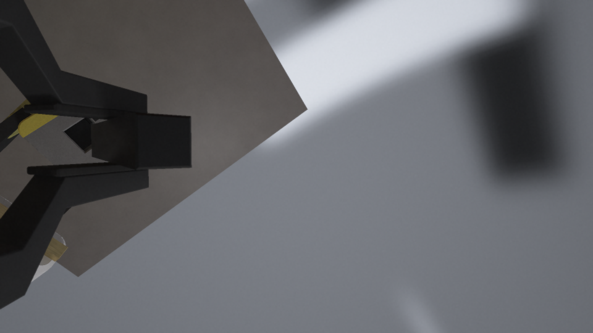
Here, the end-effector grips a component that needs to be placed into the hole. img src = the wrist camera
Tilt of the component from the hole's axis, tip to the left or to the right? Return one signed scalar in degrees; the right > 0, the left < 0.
-1
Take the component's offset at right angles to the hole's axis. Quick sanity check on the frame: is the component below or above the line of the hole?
Below
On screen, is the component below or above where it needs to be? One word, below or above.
below
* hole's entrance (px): (86, 133)
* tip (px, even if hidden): (109, 141)
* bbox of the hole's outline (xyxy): [63, 115, 107, 152]
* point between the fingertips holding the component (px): (133, 141)
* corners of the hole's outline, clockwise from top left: (63, 131), (88, 115), (107, 136), (85, 152)
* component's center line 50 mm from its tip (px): (134, 141)
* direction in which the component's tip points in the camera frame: [-0.63, -0.06, 0.77]
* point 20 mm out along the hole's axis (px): (89, 133)
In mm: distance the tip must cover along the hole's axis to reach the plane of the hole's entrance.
Unclear from nearly end-on: probably 52 to 77 mm. A look from the side would settle it.
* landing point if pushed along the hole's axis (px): (92, 140)
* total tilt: 1°
